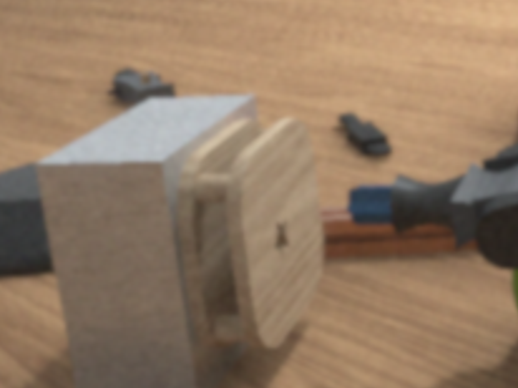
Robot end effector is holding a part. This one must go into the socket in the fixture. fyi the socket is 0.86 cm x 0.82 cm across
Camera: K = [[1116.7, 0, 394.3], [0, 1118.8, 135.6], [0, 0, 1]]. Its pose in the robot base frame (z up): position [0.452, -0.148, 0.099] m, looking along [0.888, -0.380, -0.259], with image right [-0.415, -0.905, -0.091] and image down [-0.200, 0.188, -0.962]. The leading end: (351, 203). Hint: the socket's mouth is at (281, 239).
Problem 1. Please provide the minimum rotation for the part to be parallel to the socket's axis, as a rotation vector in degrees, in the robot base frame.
[0, 0, 3]

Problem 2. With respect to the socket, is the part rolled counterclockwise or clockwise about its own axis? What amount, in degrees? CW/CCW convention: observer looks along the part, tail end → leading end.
Unclear from this view: somewhere between 5 deg clockwise and 24 deg counterclockwise. I'd look again from closer, or from another side.

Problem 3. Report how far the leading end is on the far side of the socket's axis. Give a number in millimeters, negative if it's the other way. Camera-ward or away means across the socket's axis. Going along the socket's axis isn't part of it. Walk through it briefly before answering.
Leading end at (351, 203), socket at (281, 239)
Gap along the axis ≈ 14.7 mm
Pushed straight in, it lands at (278, 204)
Its miss has a component of 3.4 px toward the camera
Scale that way ≈ 1.76 px/mm
Offset = 3.4 / 1.76 = 1.9 mm
Answer: -1.9

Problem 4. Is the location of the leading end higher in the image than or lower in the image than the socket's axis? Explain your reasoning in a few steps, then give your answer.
Leading end at (351, 203), socket at (281, 239)
Gap along the axis ≈ 14.7 mm
Pushed straight in, it lands at (278, 204)
Its miss has a component of 34.5 px up in the image
Scale that way ≈ 5.2 px/mm
Offset = 34.5 / 5.2 = 6.6 mm
Answer: Higher

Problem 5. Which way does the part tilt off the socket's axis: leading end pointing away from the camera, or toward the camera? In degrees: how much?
Away, 3 deg

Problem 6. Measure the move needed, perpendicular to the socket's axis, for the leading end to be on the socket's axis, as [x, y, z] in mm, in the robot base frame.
[-0.3, 0.3, -6.9]

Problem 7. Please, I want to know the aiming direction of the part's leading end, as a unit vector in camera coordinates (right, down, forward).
[-0.96, 0.01, 0.29]
